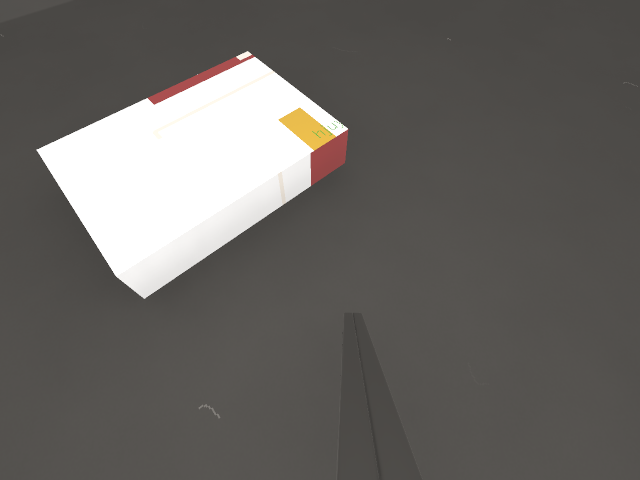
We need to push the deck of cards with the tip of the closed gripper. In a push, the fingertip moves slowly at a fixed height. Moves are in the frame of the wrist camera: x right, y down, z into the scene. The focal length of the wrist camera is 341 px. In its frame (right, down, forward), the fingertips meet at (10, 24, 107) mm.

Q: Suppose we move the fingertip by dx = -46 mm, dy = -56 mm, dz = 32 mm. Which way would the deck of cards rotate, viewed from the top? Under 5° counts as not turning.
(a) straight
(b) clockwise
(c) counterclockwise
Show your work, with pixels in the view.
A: The push goes from (352, 317) to (232, 161).
In the view, it goes mostly up.
The center of mass is at (203, 156).
The push's line passes right of the center of mass.
Pushing up, right of the center of mass, turns it counterclockwise.
Answer: c

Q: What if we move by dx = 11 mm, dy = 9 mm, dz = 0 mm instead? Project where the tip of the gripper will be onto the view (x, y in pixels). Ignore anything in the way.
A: (386, 344)

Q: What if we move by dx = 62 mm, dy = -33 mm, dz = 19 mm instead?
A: (515, 216)

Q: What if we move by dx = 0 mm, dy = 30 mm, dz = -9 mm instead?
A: (355, 427)

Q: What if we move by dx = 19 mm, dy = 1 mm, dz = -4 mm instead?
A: (418, 323)
